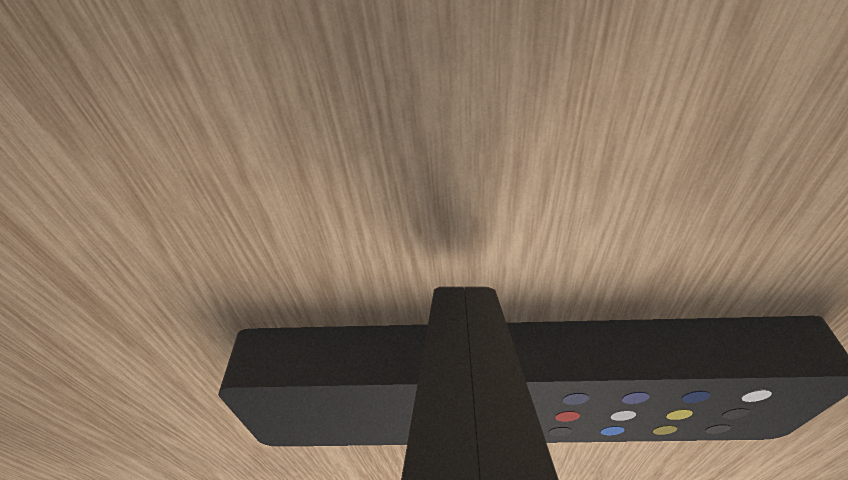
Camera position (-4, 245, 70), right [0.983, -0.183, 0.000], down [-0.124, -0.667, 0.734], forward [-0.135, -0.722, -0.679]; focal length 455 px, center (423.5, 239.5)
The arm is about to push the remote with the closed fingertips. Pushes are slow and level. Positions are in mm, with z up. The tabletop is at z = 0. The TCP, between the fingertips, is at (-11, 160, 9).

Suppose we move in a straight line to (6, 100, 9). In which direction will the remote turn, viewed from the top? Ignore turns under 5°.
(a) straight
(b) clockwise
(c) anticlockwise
a

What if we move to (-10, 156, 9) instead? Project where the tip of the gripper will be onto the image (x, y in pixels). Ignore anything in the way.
(468, 304)
